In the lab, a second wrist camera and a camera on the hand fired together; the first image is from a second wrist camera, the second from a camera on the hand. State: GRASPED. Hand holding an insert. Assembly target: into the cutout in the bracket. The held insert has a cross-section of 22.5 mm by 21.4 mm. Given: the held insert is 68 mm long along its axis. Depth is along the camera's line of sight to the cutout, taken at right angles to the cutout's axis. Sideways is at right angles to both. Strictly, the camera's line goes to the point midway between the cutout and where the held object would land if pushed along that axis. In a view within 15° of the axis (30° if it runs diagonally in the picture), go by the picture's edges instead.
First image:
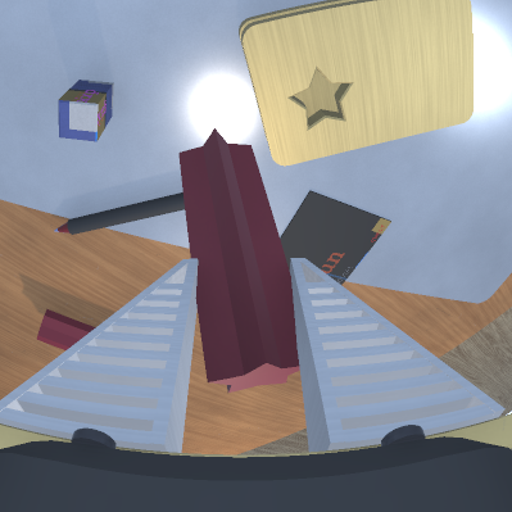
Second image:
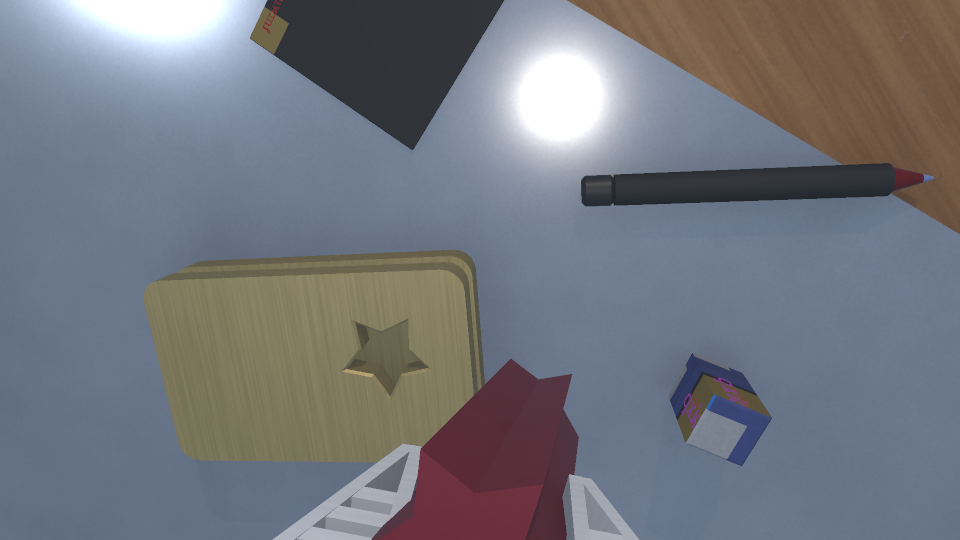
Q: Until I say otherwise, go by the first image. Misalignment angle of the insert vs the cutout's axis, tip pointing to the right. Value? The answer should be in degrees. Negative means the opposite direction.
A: -1
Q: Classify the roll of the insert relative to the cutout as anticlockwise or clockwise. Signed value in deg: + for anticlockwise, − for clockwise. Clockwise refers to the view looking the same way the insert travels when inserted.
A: -14
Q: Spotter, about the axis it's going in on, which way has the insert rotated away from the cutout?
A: Clockwise
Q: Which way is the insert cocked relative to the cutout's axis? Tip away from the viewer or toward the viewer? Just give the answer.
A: Toward
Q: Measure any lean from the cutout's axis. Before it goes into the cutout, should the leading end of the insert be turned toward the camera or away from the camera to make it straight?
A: away
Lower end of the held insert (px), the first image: [215, 157]
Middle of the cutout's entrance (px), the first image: [322, 100]
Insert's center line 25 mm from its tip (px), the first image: [228, 219]
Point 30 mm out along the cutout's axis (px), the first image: [347, 133]
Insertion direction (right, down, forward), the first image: [-0.02, -0.55, 0.83]
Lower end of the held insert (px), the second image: [532, 407]
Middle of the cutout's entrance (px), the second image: [384, 356]
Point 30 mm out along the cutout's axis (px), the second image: [347, 411]
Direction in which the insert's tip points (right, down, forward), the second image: [0.20, -0.01, 0.98]
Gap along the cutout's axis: 27 mm
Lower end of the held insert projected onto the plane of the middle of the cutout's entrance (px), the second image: [536, 358]
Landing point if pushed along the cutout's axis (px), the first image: [214, 124]
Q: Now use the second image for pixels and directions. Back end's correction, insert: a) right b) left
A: a
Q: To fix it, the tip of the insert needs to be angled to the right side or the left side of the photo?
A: It needs to be angled to the left side.
